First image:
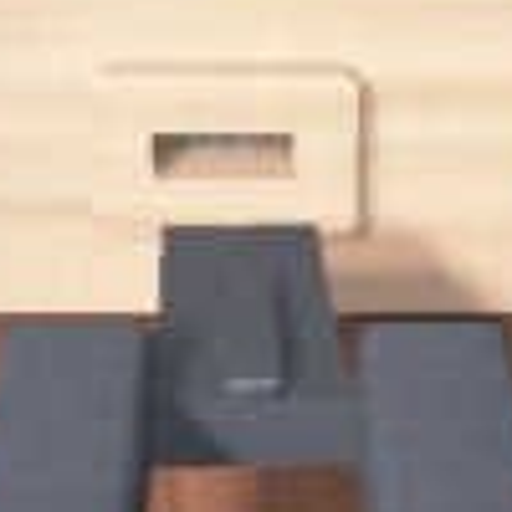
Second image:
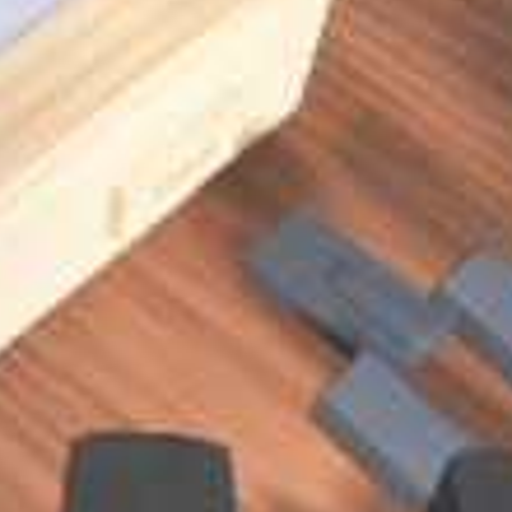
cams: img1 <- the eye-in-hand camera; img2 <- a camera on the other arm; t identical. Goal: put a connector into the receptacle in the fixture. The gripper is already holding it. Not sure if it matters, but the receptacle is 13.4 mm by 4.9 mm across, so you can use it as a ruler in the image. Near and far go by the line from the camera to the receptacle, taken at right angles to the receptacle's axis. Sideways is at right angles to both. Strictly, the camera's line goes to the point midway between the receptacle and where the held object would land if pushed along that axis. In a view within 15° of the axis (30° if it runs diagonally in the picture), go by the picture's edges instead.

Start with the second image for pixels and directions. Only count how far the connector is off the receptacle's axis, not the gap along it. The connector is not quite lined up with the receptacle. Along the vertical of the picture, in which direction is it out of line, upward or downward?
Upward

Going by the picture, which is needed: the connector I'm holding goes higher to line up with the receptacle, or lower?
lower

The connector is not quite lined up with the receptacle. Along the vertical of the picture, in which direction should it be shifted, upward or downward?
Downward

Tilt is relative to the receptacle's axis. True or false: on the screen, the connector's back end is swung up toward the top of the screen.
True

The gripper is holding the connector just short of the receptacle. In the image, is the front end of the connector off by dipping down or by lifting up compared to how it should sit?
down

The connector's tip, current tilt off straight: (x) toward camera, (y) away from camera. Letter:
y

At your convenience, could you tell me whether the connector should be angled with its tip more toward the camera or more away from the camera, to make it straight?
Toward

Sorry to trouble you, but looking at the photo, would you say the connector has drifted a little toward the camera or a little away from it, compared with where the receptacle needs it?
away

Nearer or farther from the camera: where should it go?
nearer

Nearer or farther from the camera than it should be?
farther
